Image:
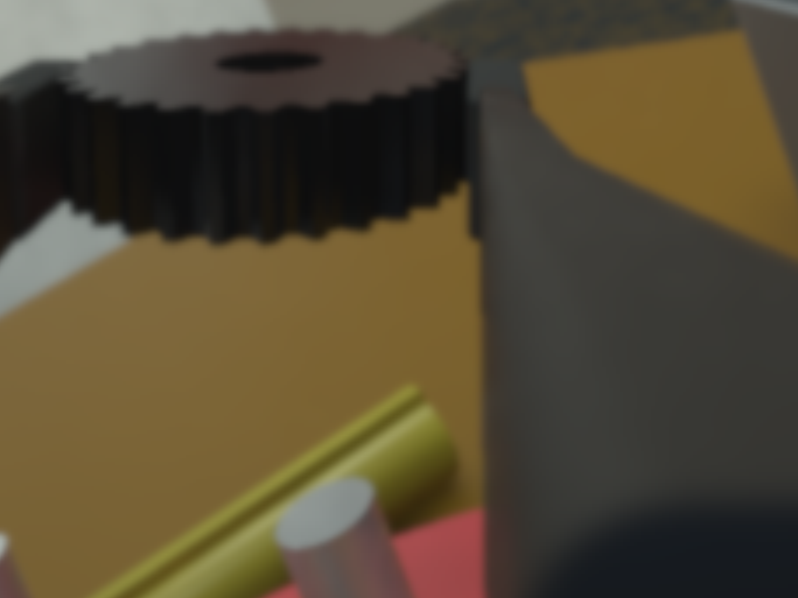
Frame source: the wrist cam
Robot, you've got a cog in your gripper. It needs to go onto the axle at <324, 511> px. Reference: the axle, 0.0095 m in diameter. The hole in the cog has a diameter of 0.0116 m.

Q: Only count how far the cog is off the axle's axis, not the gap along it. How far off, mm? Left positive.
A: -7.3 mm
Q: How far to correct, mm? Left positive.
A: 7.3 mm
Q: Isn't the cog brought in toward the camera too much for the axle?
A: No
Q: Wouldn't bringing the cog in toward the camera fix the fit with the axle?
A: Yes
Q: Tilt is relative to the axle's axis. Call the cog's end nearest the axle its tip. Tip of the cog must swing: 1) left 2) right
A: 2
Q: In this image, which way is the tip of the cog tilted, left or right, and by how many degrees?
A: Left, 19 degrees
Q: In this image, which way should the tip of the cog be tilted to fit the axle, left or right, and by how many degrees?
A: Right, 19 degrees
